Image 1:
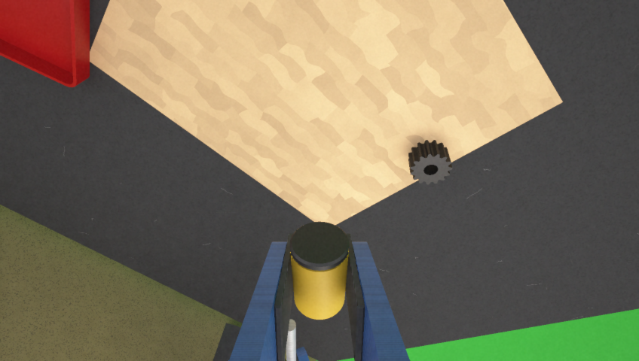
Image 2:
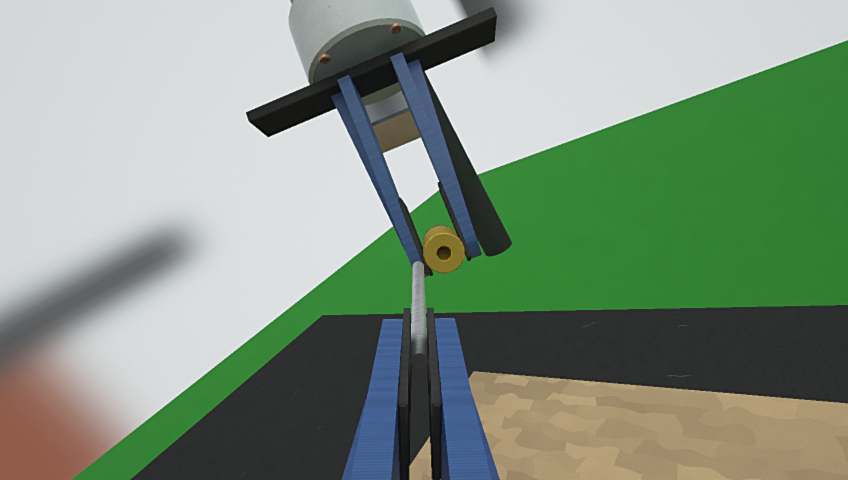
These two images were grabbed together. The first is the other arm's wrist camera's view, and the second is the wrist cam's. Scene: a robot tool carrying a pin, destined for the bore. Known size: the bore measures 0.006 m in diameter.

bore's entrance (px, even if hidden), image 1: (319, 296)
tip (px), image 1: (290, 325)
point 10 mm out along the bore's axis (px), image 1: (319, 312)
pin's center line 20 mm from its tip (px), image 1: (290, 343)
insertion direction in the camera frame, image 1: [0.00, -0.80, -0.60]
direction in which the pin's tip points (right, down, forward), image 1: [0.05, -0.71, -0.70]
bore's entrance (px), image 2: (444, 253)
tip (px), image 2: (418, 266)
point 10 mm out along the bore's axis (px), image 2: (445, 258)
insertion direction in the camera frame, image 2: [-0.01, -0.16, 0.99]
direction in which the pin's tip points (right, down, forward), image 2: [-0.02, -0.30, 0.95]
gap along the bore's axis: 15.1 mm
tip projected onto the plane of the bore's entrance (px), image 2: (418, 258)
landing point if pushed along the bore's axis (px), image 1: (287, 301)
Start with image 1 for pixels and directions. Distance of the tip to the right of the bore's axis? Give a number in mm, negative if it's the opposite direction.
-10.9
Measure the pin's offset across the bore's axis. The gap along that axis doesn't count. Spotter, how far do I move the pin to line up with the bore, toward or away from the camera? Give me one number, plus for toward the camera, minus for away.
-1.2 mm
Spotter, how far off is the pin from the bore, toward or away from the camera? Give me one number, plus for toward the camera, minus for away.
+1.2 mm
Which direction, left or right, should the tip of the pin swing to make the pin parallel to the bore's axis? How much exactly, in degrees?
2 degrees left
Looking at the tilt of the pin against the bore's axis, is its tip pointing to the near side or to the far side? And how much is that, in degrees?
8 degrees to the near side
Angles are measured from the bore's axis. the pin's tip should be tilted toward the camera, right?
no
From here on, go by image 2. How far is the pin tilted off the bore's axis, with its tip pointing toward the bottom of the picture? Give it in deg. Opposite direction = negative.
-8
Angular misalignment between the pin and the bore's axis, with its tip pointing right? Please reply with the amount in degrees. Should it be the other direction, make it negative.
0
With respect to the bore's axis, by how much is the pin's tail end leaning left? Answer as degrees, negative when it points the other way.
0
